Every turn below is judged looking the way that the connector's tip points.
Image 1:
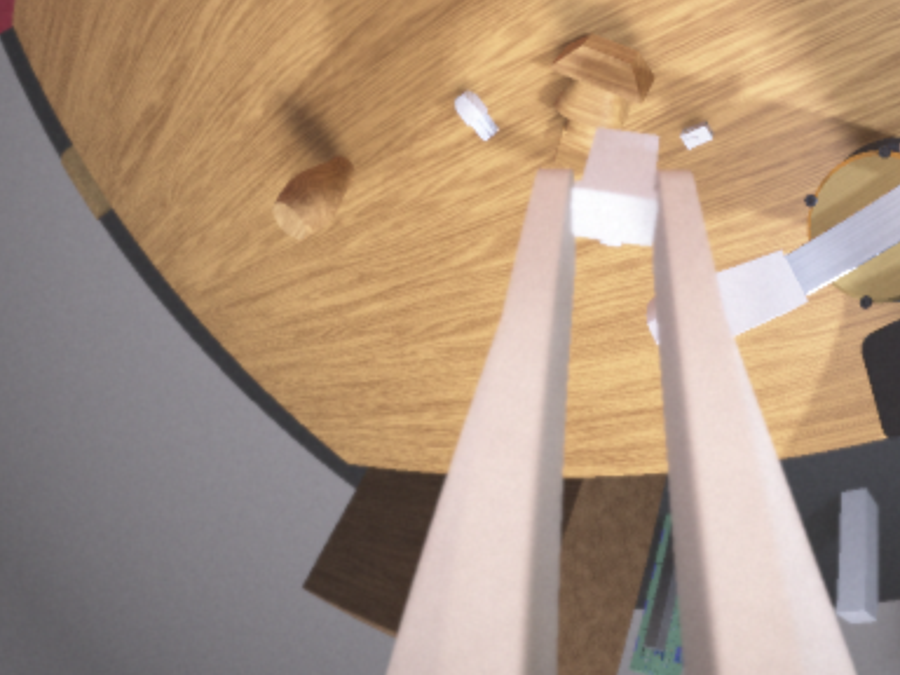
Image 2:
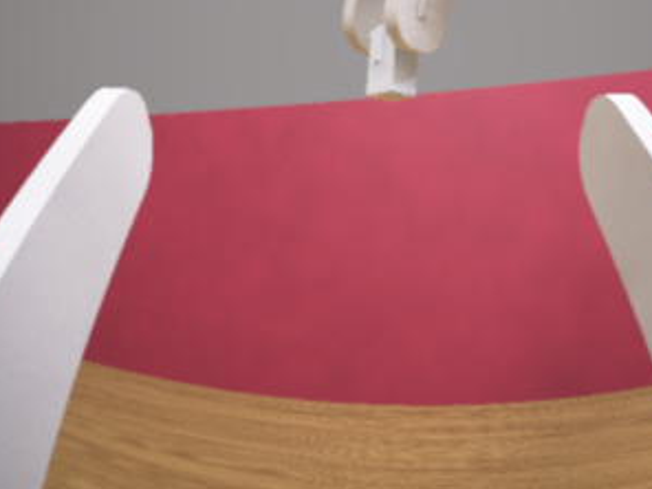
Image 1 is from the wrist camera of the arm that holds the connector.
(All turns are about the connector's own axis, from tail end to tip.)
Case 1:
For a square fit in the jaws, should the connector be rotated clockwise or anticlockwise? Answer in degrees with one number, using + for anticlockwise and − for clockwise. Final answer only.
+4.4
